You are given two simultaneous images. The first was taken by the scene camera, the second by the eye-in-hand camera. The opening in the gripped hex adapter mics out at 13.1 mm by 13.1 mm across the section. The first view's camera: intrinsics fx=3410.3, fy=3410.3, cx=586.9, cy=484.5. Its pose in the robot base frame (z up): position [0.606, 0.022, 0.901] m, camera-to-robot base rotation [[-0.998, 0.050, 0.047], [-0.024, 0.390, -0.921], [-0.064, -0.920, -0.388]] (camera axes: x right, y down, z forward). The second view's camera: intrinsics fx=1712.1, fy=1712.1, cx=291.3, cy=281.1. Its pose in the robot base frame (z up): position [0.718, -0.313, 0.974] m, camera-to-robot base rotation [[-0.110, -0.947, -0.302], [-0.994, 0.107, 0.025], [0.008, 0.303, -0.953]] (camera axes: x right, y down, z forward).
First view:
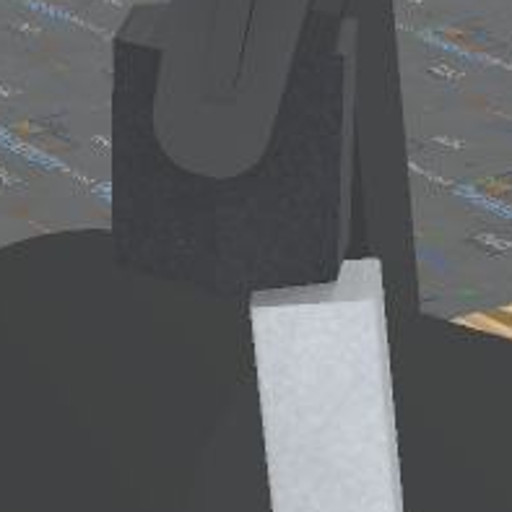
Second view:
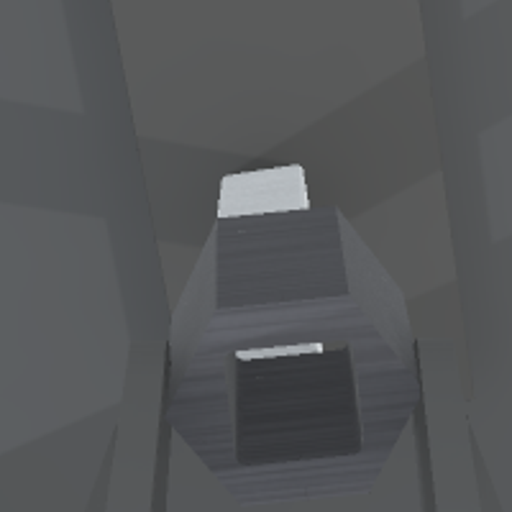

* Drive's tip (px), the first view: (315,282)
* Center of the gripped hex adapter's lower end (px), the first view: (232,254)
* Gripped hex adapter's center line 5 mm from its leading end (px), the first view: (233,207)
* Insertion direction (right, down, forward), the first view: [0.06, 0.92, 0.39]
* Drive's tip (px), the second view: (265,371)
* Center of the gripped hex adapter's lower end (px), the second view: (286,303)
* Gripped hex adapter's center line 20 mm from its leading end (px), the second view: (292,386)
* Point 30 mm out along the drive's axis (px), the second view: (263,477)
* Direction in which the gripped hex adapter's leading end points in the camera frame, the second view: [-0.03, -0.42, 0.91]
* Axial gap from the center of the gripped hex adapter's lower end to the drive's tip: 2.3 mm
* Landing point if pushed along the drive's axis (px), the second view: (286,297)
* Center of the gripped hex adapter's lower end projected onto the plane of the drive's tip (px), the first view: (234,275)
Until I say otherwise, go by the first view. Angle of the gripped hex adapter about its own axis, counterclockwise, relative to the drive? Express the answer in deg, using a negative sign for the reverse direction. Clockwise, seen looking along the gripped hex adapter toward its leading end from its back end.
-3
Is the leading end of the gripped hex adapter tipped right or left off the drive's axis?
Left
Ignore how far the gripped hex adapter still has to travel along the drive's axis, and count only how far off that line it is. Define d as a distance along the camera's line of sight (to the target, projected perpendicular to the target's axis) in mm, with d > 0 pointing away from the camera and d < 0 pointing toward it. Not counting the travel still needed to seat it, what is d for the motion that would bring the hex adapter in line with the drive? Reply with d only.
-4.7
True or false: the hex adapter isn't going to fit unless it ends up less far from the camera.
True
